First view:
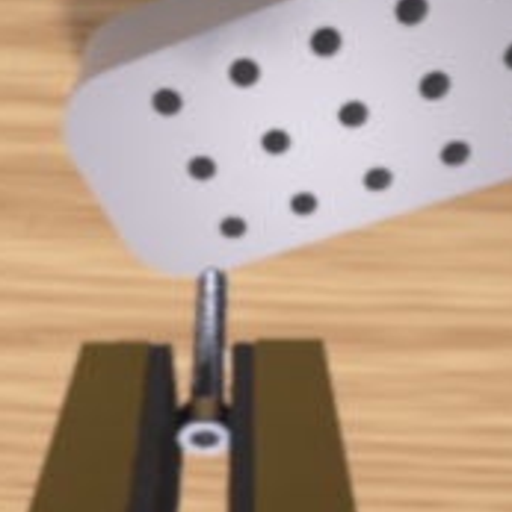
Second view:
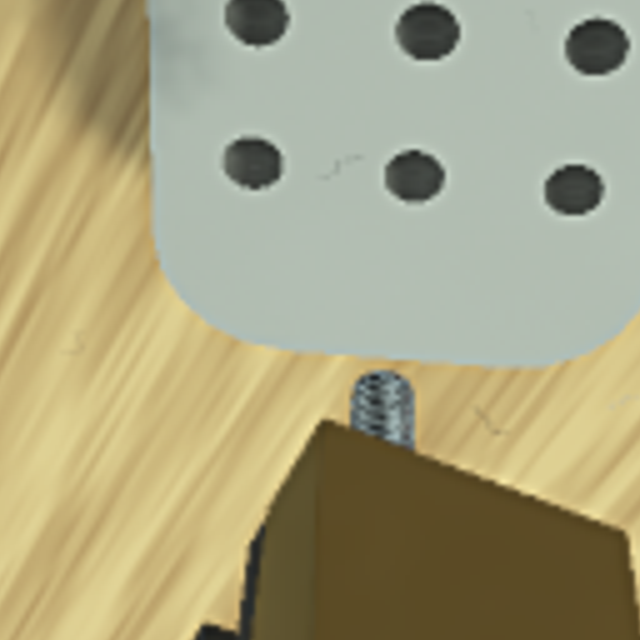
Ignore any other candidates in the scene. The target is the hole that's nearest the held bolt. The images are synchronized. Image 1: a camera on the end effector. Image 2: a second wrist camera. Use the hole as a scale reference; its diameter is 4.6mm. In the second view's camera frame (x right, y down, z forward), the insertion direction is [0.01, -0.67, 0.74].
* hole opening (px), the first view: [201, 168]
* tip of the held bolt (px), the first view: [212, 278]
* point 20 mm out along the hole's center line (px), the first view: [195, 247]
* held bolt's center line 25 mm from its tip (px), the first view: [205, 434]
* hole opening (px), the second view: [414, 176]
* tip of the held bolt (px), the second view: [382, 392]
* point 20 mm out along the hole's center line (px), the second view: [406, 340]
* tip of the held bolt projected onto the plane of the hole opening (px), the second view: [398, 133]
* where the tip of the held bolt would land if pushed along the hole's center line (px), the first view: [220, 152]
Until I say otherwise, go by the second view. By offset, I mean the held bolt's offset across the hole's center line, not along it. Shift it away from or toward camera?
Away
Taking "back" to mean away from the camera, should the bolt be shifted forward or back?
back
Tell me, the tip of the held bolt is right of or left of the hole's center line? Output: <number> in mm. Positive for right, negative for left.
-1.4
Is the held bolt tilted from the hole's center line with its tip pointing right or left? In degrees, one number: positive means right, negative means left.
-2.1
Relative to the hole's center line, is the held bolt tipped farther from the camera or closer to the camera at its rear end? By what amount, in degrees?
farther, 0.9°
